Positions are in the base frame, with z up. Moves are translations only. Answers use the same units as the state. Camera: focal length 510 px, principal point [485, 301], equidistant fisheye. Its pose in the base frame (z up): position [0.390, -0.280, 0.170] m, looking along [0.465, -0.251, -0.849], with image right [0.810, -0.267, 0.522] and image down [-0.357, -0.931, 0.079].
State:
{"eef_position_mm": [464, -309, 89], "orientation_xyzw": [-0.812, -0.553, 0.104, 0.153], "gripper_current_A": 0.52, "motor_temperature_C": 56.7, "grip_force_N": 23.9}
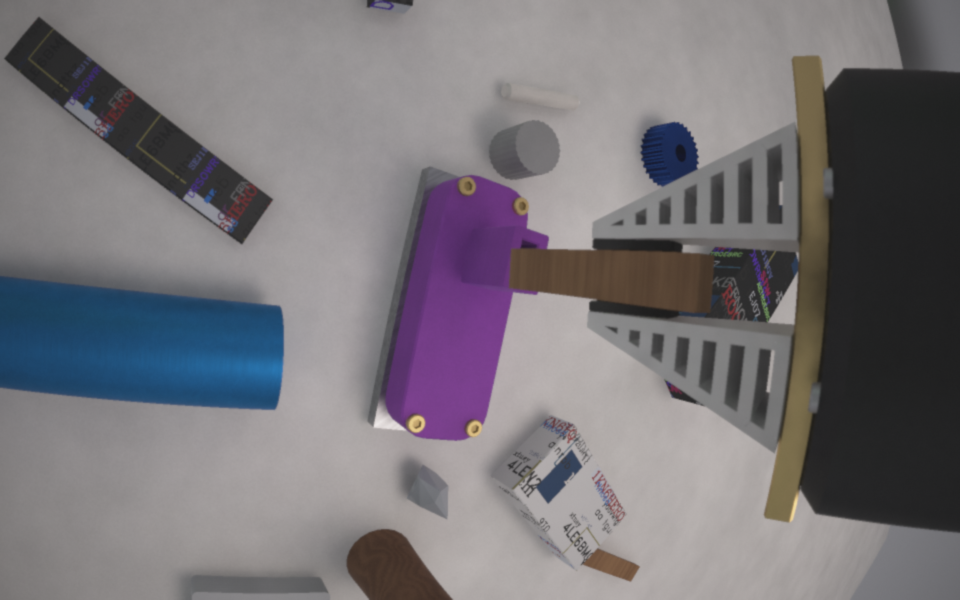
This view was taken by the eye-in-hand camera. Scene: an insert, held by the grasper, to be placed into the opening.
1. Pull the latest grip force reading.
23.9 N
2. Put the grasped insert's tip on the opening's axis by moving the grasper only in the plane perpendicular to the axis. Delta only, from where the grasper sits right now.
[9, -1, 0]
